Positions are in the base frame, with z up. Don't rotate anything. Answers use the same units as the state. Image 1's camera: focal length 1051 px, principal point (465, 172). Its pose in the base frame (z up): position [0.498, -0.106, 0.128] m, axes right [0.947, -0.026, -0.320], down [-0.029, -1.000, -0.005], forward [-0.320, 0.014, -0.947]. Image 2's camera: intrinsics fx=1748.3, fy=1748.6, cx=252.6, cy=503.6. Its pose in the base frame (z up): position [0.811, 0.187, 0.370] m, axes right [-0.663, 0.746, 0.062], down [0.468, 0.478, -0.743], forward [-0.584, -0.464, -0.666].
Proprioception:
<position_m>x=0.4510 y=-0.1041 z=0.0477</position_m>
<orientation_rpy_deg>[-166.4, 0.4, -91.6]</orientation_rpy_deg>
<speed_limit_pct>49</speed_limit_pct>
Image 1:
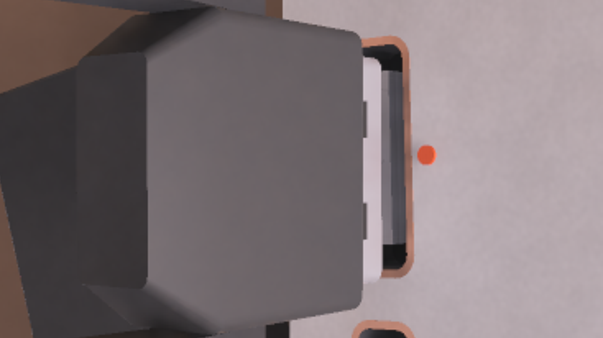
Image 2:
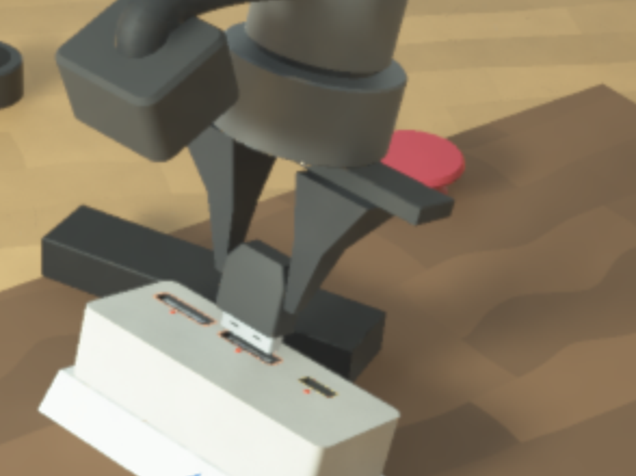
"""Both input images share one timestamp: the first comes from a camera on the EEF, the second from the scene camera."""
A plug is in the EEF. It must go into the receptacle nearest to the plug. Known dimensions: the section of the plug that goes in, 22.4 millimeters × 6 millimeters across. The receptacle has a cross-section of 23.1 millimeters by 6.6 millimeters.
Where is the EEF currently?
x=0.4510 y=-0.1041 z=0.0477
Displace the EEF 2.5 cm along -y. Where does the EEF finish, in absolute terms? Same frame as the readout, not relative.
x=0.4510 y=-0.1291 z=0.0477
